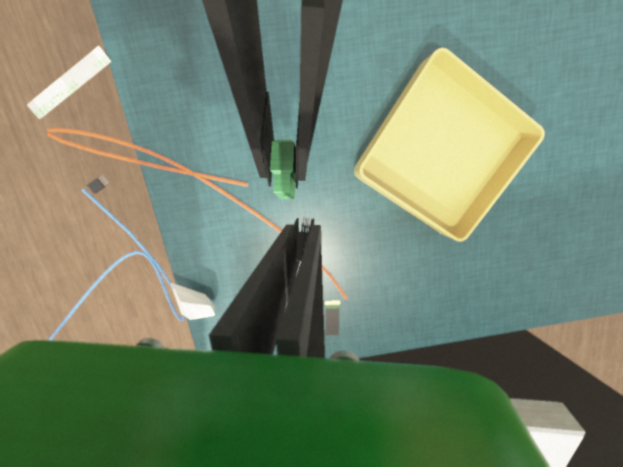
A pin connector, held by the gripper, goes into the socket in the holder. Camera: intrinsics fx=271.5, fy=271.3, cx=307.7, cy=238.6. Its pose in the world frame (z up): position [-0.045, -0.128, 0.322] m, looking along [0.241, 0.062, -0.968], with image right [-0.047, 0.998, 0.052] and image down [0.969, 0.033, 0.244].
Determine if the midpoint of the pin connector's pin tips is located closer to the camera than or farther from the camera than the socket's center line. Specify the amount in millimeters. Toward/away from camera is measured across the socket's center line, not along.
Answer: Hard to tell from this view: probably between 10 mm closer and 0 mm. I'd look again from closer, or from another side.
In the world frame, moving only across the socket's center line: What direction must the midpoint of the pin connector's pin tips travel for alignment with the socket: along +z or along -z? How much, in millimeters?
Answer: Hard to tell from this view: probably between 10 mm -z and 0 mm. A closer look or another angle would help.
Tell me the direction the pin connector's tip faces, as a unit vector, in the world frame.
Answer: [-0.94, 0.04, -0.33]
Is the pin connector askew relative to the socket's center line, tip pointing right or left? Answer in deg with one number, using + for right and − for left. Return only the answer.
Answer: 3
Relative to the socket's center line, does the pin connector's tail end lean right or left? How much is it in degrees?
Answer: Left, 3°
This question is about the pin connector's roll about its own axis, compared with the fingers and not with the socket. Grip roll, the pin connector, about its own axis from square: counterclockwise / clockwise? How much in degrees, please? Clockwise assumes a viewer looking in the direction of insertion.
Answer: Unclear from this view: somewhere between 2° clockwise and 26° counterclockwise. I'd look again from closer, or from another side.
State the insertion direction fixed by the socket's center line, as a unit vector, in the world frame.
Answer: [-0.96, 0.00, -0.29]
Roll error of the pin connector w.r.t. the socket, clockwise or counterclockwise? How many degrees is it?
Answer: Unclear from this view: somewhere between 18° counterclockwise and 45° counterclockwise. A closer look or another angle would help.
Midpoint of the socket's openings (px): x=284, y=196
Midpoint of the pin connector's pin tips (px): x=306, y=217
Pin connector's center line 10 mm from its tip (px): x=305, y=237
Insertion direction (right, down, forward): [0.03, -1.00, 0.05]
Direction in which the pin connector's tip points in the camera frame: [0.07, -0.99, 0.09]
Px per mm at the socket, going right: 2.0
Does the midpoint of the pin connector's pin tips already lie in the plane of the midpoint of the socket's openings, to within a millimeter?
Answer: No
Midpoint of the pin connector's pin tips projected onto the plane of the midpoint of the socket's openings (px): x=307, y=196
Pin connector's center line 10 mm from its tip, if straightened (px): x=306, y=238
